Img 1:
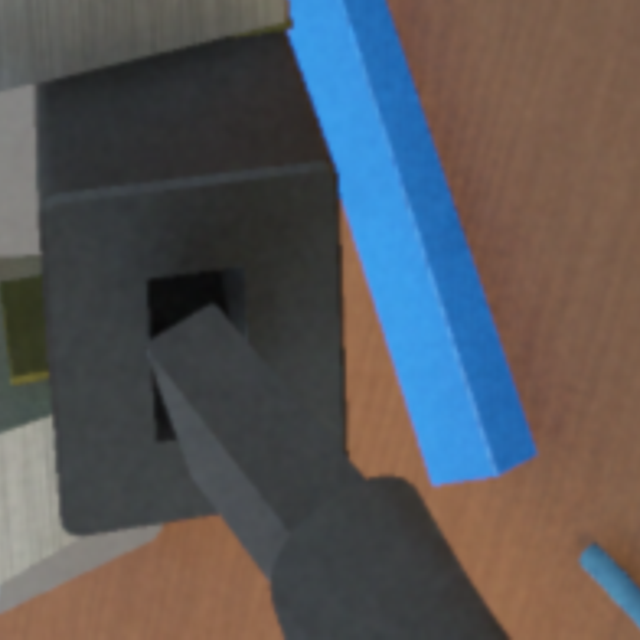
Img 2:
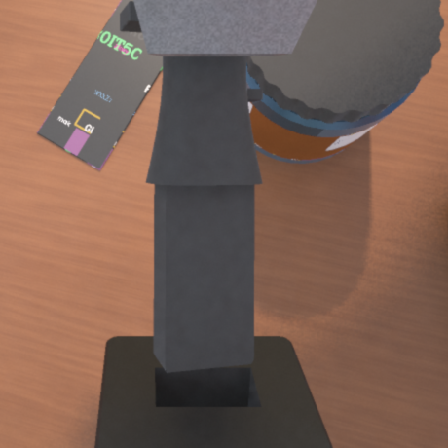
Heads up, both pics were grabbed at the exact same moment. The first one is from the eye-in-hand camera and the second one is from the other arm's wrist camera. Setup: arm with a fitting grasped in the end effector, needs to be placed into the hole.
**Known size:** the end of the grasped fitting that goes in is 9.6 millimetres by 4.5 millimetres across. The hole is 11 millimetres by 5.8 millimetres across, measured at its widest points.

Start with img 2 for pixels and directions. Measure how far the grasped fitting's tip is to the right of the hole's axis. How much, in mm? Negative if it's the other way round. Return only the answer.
-0.4
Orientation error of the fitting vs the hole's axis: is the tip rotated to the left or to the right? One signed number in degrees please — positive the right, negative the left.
2
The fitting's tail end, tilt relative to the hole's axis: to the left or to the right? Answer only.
left
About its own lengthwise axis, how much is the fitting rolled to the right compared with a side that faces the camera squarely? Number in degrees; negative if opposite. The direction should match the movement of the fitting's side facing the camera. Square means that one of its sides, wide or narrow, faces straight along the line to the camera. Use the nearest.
20
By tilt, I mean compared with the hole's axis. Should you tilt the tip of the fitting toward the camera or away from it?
away
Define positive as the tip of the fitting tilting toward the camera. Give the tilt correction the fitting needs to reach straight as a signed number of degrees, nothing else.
-19
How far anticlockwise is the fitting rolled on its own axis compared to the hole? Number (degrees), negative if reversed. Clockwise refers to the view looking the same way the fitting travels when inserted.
14
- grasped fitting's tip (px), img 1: [199, 386]
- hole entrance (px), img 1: [199, 355]
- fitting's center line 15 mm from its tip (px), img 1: [325, 544]
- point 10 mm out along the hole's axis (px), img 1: [218, 463]
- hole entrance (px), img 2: [205, 386]
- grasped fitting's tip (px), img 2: [202, 360]
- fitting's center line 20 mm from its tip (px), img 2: [203, 171]
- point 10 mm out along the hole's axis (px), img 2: [209, 308]
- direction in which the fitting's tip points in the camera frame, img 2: [0.00, 1.00, 0.00]
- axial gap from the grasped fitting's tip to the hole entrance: 3.7 mm
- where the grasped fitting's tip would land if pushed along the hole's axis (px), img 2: [201, 388]
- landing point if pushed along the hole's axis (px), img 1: [193, 348]
